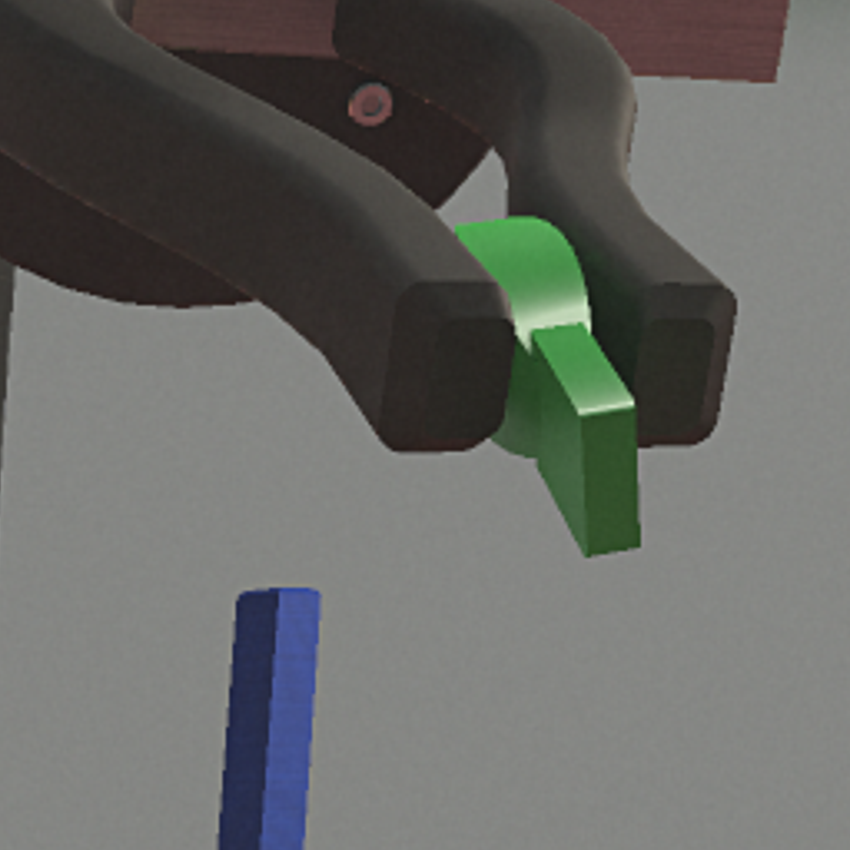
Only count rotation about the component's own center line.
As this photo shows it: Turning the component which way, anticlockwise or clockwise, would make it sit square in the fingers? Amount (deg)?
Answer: Clockwise, 12°

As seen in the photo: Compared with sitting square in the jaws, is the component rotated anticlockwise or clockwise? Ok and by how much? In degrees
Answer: Anticlockwise, 12°

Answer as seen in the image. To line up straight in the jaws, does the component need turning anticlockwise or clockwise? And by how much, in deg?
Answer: Clockwise, 12°
